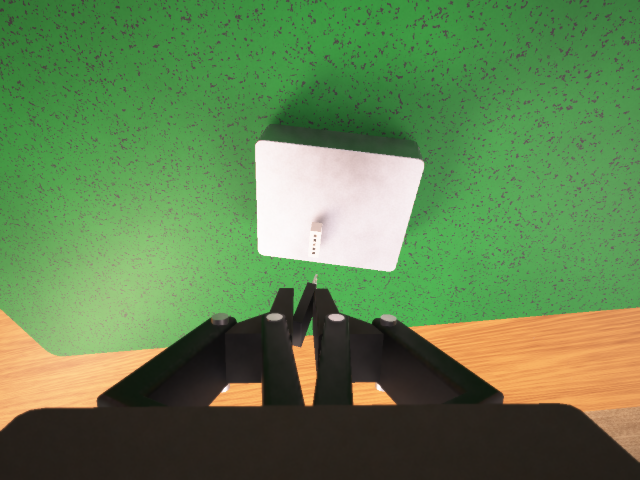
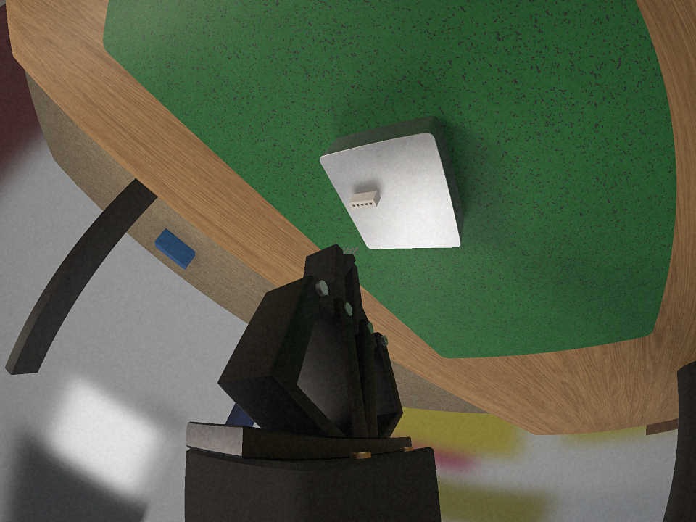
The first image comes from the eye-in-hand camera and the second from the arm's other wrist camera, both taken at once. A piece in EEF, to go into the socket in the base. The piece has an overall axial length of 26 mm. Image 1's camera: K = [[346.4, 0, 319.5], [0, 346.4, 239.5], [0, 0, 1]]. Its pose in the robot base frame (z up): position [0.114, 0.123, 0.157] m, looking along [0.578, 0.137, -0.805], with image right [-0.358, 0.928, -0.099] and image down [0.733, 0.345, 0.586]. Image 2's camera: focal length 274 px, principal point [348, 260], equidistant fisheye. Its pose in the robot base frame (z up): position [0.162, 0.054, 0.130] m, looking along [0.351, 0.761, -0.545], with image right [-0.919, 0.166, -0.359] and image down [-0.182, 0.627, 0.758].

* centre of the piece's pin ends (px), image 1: [316, 283]
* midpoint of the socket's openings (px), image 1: [314, 244]
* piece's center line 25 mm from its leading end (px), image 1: [296, 333]
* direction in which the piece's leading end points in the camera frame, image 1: [0.26, -0.59, 0.77]
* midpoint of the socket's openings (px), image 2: [362, 204]
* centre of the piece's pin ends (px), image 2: [348, 247]
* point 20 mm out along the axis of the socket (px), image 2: [348, 231]
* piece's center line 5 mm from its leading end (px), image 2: [343, 254]
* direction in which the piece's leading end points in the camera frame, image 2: [0.45, -0.65, 0.62]
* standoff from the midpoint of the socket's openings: 2.71 cm
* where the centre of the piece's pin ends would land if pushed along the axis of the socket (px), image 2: [367, 210]
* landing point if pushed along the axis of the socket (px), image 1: [322, 243]
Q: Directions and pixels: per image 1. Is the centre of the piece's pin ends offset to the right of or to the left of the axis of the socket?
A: right
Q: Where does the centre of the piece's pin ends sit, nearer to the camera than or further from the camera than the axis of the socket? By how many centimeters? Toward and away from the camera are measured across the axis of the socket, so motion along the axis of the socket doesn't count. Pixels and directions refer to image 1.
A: nearer, 0.15 cm
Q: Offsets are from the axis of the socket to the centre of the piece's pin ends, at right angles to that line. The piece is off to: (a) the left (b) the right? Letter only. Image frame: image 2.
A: b
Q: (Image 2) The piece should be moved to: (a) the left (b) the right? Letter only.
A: a
